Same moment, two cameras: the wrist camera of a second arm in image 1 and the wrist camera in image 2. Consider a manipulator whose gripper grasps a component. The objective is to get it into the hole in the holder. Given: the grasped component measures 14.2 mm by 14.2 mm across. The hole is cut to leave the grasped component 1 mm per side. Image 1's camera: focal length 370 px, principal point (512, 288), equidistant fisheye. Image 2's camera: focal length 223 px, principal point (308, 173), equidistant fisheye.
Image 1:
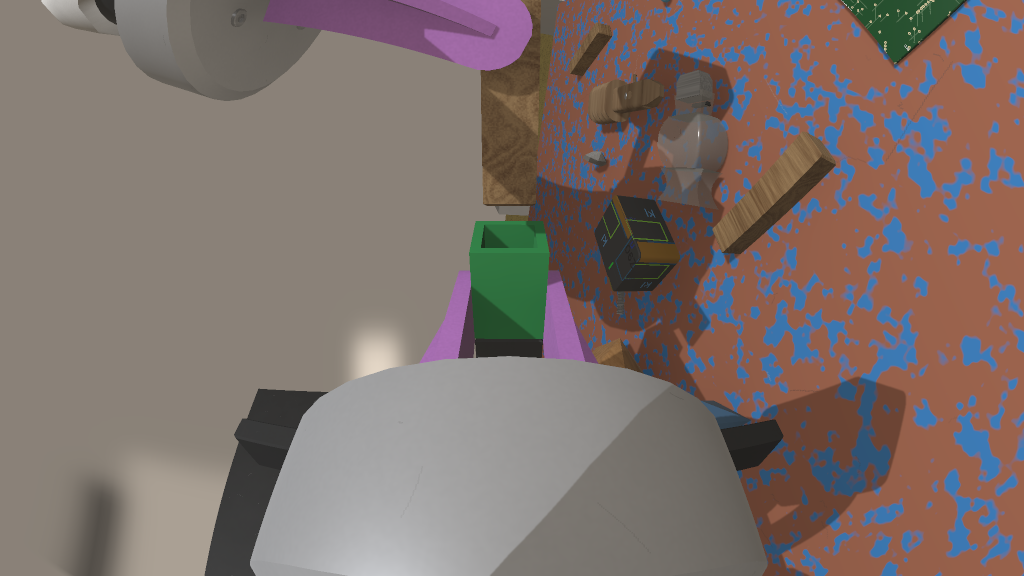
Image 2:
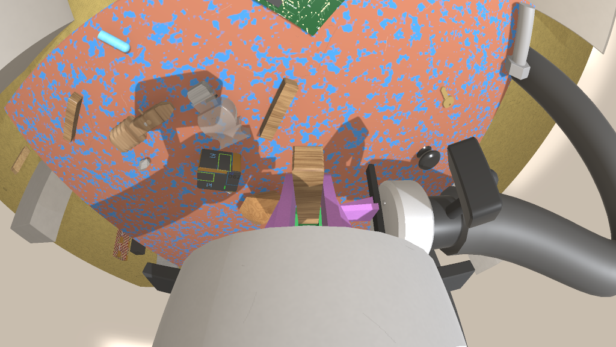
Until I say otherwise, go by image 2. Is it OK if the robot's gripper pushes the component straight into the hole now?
Yes. It's lined up and straight, so slide it straight in.
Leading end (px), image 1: (509, 198)
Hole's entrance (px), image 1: (509, 235)
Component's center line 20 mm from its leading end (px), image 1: (509, 130)
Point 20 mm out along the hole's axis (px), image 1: (509, 171)
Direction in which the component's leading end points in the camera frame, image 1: [-0.01, 0.83, 0.55]
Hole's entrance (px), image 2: (308, 220)
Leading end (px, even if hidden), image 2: (308, 215)
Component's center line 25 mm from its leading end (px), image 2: (308, 200)
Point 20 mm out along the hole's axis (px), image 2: (308, 210)
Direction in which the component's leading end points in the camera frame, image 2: [0.00, 0.53, 0.85]
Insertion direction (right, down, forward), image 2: [0.00, 0.53, 0.85]
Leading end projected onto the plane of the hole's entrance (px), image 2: (308, 220)
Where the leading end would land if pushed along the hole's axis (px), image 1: (509, 235)
